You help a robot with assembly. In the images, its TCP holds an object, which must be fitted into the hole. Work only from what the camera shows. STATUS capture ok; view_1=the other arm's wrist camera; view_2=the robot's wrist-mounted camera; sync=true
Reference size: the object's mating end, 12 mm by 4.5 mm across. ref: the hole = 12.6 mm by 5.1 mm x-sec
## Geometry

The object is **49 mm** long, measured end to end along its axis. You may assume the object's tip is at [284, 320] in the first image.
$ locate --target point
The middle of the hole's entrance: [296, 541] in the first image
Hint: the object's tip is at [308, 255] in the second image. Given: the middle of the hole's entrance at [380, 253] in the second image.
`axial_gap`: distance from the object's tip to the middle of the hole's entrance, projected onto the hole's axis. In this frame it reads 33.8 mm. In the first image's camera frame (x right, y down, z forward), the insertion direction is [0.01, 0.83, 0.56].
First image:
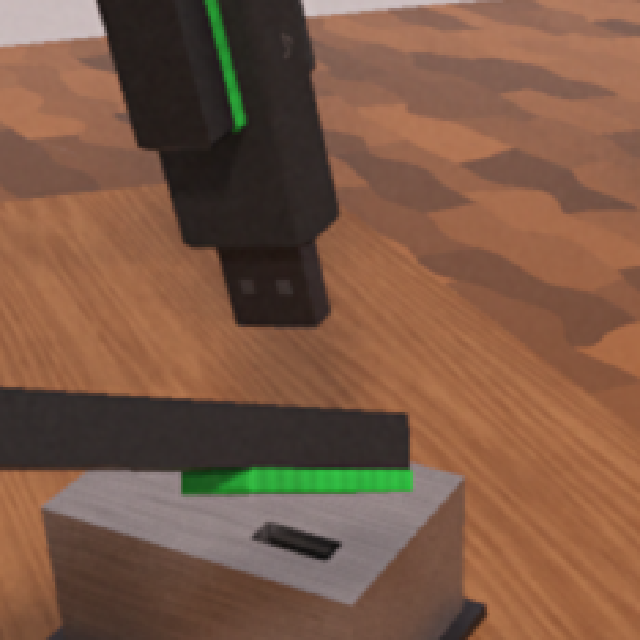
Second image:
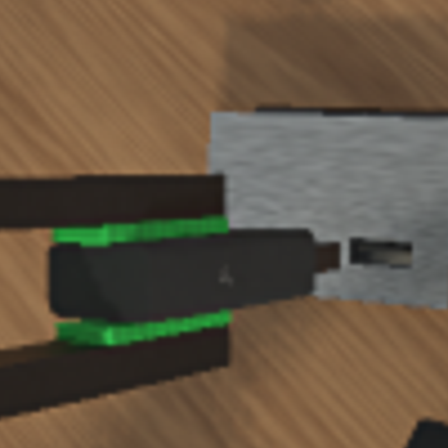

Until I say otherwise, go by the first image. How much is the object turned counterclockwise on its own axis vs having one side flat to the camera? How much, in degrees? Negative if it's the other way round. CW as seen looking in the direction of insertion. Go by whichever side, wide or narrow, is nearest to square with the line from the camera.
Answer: -33
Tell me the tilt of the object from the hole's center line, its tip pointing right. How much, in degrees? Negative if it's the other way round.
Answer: 10
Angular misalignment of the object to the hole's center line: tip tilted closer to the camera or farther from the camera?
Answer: closer
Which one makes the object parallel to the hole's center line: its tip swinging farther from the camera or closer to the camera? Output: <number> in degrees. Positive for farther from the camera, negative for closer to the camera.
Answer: 3
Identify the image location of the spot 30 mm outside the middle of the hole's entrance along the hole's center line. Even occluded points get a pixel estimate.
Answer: [284, 349]
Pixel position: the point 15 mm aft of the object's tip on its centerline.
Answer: [256, 209]
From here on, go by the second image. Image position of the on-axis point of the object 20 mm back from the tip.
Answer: [234, 265]
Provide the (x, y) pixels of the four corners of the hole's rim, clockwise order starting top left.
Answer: [349, 237], [412, 242], [410, 269], [348, 264]
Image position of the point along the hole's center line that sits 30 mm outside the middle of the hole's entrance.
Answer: [319, 259]
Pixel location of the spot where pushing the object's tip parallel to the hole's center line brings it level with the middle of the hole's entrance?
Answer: [379, 249]
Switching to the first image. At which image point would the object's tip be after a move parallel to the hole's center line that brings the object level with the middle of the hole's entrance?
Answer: [297, 537]
